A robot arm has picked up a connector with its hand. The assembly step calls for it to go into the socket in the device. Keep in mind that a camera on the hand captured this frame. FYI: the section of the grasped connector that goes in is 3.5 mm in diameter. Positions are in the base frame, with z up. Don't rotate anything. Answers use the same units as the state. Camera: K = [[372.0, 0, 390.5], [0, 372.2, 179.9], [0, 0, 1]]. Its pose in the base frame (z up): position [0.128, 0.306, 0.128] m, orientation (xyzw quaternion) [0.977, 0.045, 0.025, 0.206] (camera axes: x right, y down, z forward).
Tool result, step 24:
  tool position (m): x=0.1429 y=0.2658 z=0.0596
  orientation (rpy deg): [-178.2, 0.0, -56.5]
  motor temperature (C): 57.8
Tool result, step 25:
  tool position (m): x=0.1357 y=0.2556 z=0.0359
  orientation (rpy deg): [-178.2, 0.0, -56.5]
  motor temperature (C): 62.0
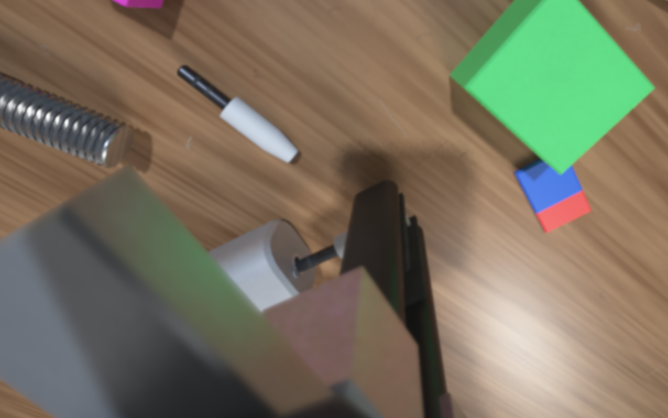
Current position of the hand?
x=0.1357 y=0.2556 z=0.0359
